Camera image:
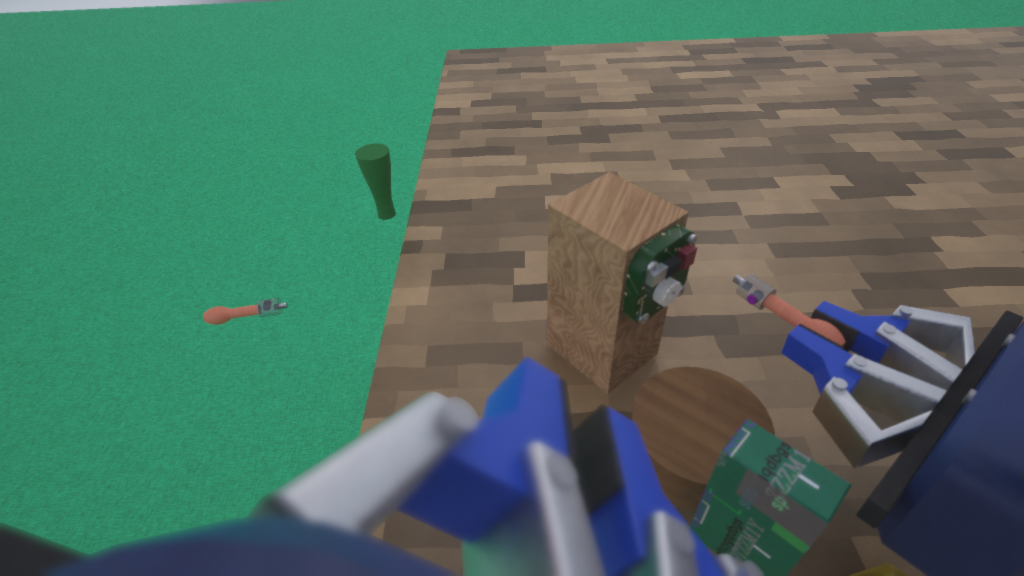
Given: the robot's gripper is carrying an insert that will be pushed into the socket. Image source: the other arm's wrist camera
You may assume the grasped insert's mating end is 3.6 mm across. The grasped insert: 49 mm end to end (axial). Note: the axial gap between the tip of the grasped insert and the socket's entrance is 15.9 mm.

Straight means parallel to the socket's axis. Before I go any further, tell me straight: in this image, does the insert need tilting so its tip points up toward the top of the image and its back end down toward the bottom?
No
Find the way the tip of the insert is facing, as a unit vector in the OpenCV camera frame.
[-0.60, -0.56, 0.57]
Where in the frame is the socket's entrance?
(672, 294)
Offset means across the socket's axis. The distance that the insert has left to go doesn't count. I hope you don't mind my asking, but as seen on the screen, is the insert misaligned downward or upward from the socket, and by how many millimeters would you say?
Upward, 20.5 mm
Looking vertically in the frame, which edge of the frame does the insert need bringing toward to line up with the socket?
The bottom edge
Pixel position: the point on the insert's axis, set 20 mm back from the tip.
(774, 304)
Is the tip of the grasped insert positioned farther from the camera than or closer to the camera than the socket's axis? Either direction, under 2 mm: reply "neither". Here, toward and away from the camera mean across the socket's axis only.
Farther
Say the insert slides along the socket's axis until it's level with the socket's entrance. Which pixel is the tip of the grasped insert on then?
(704, 261)
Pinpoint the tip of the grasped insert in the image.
(735, 278)
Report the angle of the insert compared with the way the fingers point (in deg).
6
